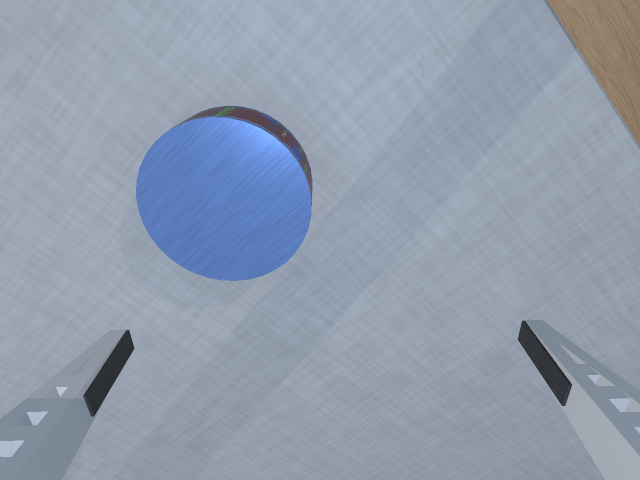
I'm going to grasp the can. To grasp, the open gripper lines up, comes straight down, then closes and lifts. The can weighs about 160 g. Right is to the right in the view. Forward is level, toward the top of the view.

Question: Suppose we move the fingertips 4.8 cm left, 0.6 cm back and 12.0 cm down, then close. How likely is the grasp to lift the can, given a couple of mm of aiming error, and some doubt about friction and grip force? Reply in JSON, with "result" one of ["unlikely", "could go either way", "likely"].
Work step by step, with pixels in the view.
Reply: Open fingertips: (135, 197) and (320, 192)
Their height above the table: 2.1 cm
Way in: clear.
The fingers overlap it by 1.4 cm from their tips.
Width at the pads: 8.4 cm
Once gripped, the pads press on it head-on.
Weight: about 160 g
Center of mass: (231, 194), 0.2 cm horizontally from the middle of where it's gripped
The pads can hold that.
Answer: {"result": "likely"}
